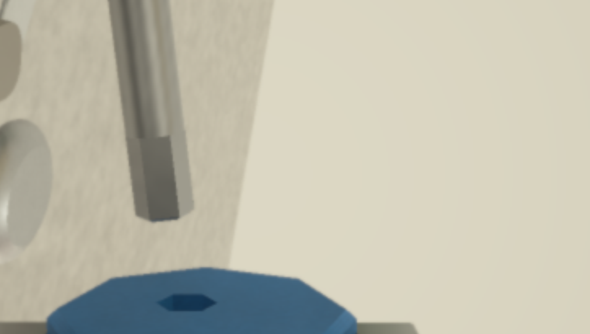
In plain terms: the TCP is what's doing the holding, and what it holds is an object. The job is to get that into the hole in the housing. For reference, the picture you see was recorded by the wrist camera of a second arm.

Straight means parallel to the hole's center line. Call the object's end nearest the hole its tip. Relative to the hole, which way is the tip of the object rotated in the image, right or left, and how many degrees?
Right, 6 degrees
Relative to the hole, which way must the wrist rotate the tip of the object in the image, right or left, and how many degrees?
Left, 6 degrees
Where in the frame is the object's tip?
x=165, y=215
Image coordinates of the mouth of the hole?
x=186, y=302
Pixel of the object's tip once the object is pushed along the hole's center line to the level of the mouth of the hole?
x=166, y=302
